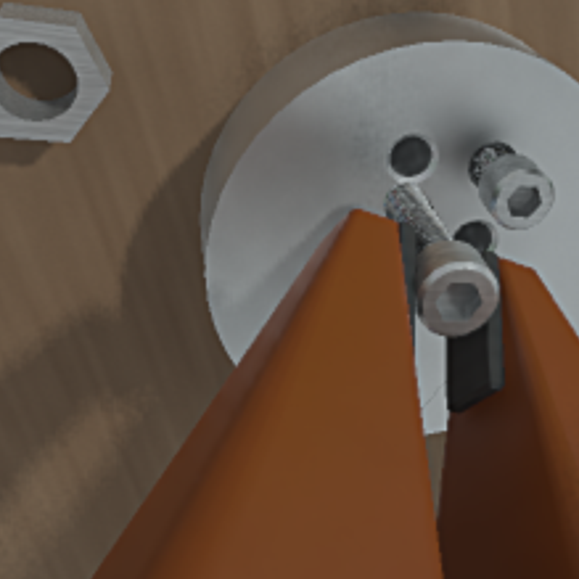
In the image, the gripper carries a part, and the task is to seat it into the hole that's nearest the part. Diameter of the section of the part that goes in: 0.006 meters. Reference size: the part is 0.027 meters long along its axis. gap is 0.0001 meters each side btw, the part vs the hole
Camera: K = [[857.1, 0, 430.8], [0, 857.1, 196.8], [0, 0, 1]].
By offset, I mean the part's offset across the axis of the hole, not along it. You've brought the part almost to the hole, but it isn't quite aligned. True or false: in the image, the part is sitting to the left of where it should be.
True
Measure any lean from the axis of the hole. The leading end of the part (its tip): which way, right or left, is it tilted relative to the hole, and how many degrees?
Right, 2°
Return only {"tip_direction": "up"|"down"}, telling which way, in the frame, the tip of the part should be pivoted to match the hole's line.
{"tip_direction": "up"}
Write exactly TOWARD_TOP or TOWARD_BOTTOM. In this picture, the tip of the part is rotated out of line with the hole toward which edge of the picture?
TOWARD_BOTTOM
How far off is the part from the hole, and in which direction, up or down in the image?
2.5 mm down
